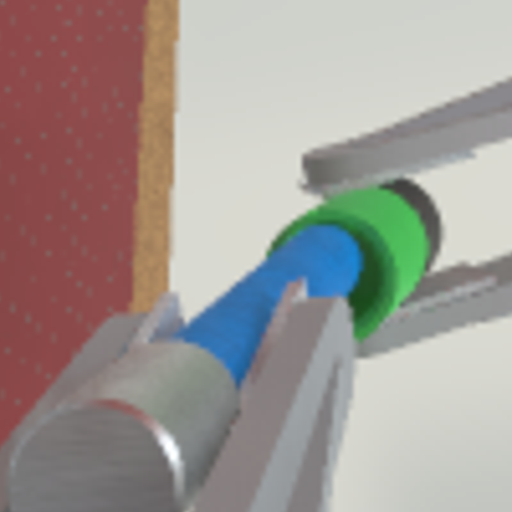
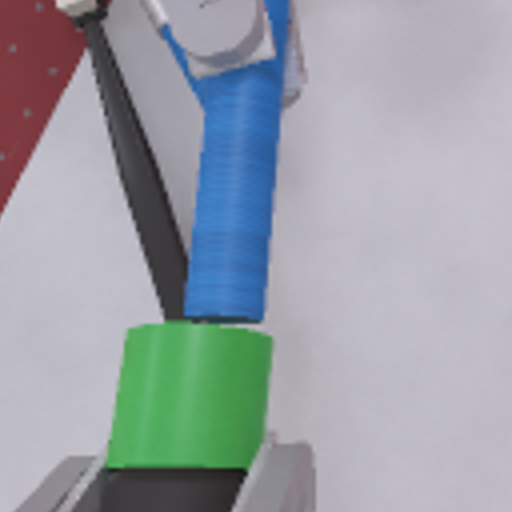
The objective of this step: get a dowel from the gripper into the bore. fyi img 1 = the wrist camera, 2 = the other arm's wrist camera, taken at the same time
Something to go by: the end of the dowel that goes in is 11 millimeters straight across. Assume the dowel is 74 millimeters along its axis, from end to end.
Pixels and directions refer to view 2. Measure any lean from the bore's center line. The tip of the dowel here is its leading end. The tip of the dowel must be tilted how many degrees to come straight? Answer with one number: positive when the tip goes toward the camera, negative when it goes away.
+5°
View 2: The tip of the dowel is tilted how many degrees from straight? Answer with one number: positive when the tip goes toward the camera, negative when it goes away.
-5°
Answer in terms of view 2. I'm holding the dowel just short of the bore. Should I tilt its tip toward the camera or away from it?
Toward the camera.
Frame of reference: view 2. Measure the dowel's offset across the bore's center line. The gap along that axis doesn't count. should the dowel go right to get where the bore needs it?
no
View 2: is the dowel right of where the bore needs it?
yes
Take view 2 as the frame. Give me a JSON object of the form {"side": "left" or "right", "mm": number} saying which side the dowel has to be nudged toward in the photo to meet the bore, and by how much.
{"side": "left", "mm": 2.7}
